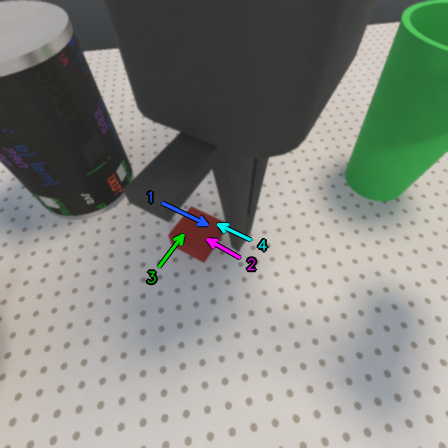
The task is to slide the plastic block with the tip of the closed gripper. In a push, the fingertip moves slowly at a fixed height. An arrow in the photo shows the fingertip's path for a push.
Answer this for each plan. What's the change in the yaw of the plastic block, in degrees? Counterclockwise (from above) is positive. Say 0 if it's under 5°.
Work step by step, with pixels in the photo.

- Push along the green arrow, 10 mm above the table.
Center of mass: (197, 233)
Path: (159, 266) to (182, 235)
Looking along the push, its line passes 7 mm left of the center of mass.
Pushing on the left turns it clockwise.
Answer: -23
